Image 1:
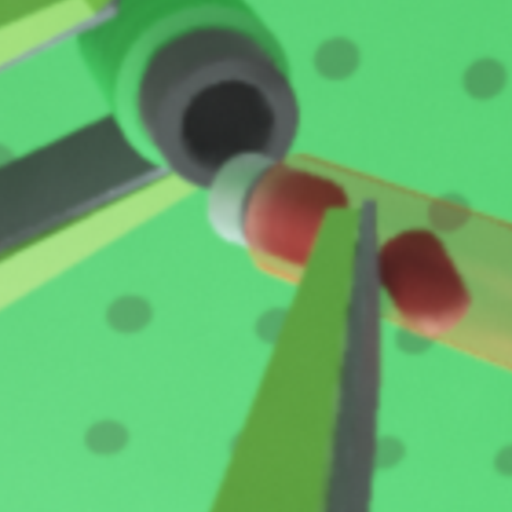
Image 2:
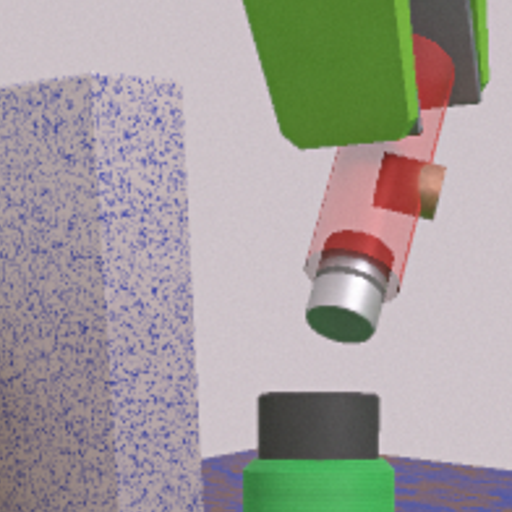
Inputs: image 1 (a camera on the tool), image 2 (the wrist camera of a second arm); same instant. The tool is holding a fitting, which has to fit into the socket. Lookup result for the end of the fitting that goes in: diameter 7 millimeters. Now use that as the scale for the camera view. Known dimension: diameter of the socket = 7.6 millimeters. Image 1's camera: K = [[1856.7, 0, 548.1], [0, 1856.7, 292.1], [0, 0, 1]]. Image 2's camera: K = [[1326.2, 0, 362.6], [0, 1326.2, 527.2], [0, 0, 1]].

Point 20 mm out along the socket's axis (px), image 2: (318, 184)
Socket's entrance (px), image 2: (318, 393)
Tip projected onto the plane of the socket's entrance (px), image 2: (339, 392)
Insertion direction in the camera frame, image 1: [-0.41, -0.45, 0.79]
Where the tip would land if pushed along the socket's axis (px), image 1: (217, 162)
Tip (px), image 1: (239, 195)
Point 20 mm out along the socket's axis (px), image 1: (306, 232)
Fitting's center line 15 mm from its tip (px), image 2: (374, 196)
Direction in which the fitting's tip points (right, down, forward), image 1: [-0.80, -0.29, 0.52]
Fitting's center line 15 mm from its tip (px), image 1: (385, 249)
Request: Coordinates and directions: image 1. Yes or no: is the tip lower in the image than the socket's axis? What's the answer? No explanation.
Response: Yes
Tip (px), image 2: (339, 324)
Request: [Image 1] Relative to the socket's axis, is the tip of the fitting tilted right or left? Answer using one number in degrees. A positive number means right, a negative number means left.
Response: -29
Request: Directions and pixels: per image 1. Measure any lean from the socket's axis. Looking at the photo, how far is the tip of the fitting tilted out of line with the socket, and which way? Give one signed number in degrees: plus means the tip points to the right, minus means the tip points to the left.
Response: -29°
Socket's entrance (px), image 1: (229, 125)
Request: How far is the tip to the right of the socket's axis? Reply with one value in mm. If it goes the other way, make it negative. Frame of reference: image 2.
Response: 2
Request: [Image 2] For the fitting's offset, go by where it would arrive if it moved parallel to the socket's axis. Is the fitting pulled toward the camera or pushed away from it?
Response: pulled
